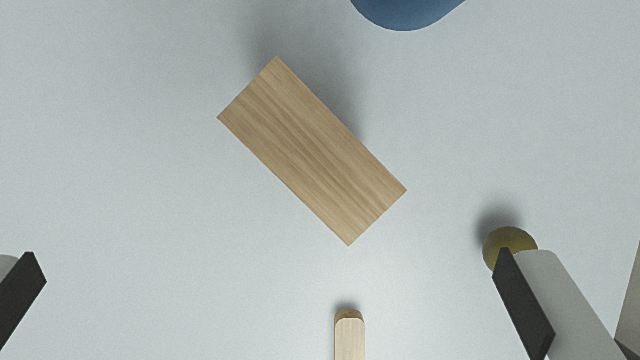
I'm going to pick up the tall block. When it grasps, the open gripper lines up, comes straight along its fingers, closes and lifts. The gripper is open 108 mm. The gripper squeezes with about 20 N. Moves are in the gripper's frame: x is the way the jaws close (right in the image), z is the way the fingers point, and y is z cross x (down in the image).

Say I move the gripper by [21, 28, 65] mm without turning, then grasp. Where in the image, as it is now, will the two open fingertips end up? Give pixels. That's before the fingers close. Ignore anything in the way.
[202, 199] and [474, 198]

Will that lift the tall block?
No

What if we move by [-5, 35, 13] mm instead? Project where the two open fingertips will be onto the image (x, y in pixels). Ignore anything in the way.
[85, 319] and [439, 315]

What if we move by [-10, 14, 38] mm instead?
[85, 215] and [415, 213]
